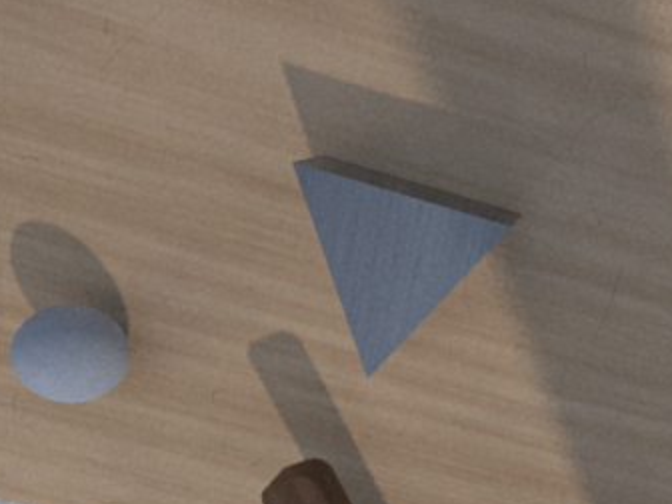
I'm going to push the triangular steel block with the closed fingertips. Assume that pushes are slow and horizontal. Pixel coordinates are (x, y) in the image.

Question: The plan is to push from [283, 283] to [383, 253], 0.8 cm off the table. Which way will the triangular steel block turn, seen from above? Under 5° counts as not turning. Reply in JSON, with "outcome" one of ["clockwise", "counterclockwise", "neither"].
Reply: {"outcome": "neither"}

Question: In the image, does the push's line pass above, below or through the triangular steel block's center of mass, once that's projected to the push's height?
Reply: Through it

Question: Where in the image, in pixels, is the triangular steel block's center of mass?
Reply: [401, 251]

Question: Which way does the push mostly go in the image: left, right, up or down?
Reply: right
